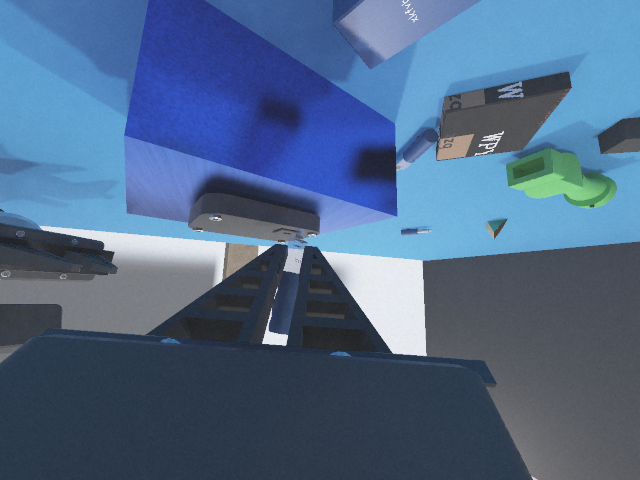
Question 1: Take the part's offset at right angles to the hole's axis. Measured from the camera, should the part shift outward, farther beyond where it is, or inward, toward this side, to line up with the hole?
Outward

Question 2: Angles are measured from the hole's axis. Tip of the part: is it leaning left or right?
Right.

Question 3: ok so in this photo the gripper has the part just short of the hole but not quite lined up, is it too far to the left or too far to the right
too far to the right

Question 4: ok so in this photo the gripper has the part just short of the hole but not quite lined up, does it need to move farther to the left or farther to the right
farther to the left

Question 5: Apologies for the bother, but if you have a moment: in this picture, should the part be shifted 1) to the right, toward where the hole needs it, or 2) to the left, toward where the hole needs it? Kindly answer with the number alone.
2
